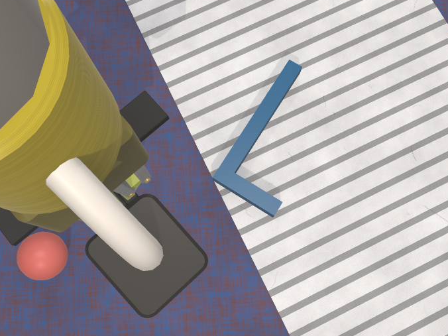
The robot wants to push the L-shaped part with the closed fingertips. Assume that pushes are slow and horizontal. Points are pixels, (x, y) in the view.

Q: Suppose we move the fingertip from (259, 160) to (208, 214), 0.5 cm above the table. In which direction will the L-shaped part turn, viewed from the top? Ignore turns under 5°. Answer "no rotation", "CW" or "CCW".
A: CW
